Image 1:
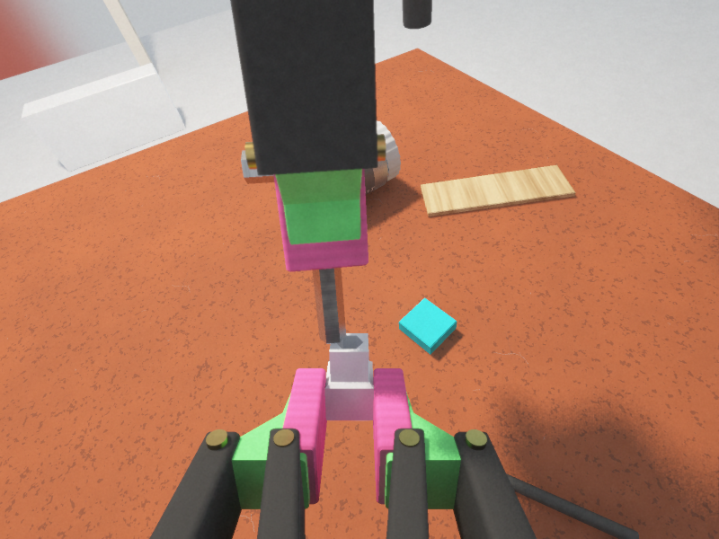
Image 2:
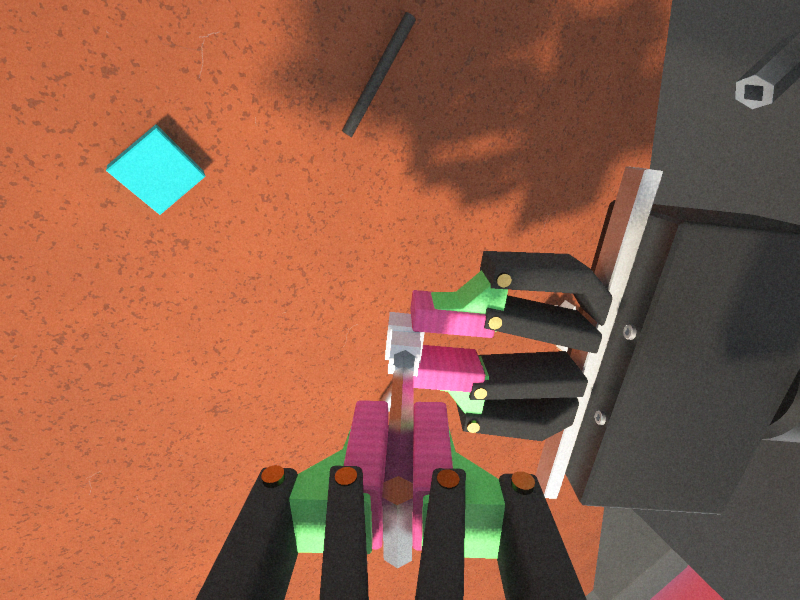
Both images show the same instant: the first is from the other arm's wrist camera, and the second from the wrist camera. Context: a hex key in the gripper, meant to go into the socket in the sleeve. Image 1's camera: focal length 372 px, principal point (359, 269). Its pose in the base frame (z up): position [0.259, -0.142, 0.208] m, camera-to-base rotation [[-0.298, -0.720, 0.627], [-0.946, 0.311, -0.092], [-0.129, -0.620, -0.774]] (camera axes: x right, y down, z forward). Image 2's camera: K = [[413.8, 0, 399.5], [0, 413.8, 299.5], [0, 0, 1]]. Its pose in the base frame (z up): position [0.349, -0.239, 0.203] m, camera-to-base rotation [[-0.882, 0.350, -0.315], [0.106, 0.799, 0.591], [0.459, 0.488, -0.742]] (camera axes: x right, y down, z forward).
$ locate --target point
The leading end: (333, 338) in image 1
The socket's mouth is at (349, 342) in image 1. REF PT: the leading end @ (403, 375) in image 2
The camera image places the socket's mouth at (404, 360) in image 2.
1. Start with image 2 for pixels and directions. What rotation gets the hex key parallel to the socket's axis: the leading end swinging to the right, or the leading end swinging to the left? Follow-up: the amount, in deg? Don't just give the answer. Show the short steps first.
Leading end at (403, 375)
50 mm back along its center line: (397, 507)
If it were straight, that would be at (400, 499)
The difference has a component of 2.8 px to the left
At about 4.56 px/mm, that's 2.8 / 4.56 = 0.6 mm
Its rear end leans asin(0.6 / 50) = 1° that way, so its leading end points to the right
Answer: Left, 1°
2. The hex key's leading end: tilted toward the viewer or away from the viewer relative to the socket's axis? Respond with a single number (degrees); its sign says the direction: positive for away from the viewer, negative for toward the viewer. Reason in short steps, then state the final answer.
If it were straight, the hex key would be seen about 32° from end-on
It's seen about 35° from end-on
Its rear end leans 35 - 32 = 3° away from the viewer, so its leading end points toward the viewer
Answer: -3
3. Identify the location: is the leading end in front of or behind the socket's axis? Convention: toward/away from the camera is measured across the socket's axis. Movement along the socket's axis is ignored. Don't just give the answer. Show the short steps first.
Image 2: leading end at (403, 375), socket at (404, 360)
Image 1: leading end at (333, 338), socket at (349, 342)
Let g be the gap along the axis, d the offset away from image 2's camera, and s the offset to the right in image 2
s ≈ -0.1 mm
In image 2 it looks 4.8 mm out along the axis: 0.5 g + 0.87 d = 4.8
In image 1 it looks 1.2 mm out along the axis: 0.84 g - 0.03 d - 0.54 s = 1.2
Solving: g = 1.5 mm, d = 4.6 mm
Answer: Behind
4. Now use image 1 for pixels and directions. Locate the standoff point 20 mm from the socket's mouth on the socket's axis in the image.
(348, 278)
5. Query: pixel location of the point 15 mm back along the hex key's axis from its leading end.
(328, 290)
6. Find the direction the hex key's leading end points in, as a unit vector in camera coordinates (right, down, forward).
[0.05, 0.93, 0.36]
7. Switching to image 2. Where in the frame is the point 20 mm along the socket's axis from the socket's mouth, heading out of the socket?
(403, 396)
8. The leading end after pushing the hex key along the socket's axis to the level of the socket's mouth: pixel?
(403, 372)
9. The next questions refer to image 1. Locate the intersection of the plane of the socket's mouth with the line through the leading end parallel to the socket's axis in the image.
(333, 342)
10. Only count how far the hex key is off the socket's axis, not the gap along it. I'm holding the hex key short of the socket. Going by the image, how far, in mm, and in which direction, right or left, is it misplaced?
4.7 mm, left
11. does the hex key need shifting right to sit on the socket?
yes
